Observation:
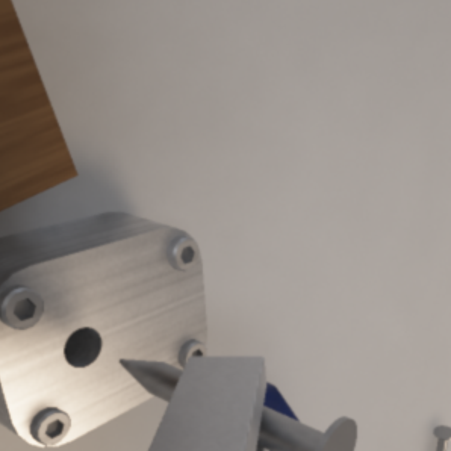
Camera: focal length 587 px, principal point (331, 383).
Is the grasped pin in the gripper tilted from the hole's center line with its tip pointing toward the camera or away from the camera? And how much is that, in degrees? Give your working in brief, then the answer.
Tip at (121, 361)
30 mm back along its center line: (261, 425)
If it were straight, that would be at (252, 424)
The difference has a component of 9.0 px away from the camera
At about 3.65 px/mm, that's 9.0 / 3.65 = 2.5 mm
Its back end leans asin(2.5 / 30) = 5° that way, so its tip points toward the camera
=> Toward, 5°
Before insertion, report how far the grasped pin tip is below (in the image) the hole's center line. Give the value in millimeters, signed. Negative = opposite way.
-0.8
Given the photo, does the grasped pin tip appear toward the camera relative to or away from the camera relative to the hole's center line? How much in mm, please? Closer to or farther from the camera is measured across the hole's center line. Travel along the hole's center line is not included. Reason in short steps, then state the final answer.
Tip at (121, 361), hole at (83, 347)
Gap along the axis ≈ 7.7 mm
Pushed straight in, it lands at (92, 347)
Its miss has a component of 8.2 px away from the camera
Scale that way ≈ 4.66 px/mm
Offset = 8.2 / 4.66 = 1.8 mm
=> Away, 1.8 mm
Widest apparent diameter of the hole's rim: 43 px
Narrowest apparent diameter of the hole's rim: 35 px
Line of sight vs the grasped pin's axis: 48°
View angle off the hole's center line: 40°
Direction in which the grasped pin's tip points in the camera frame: [-0.85, -0.34, 0.39]
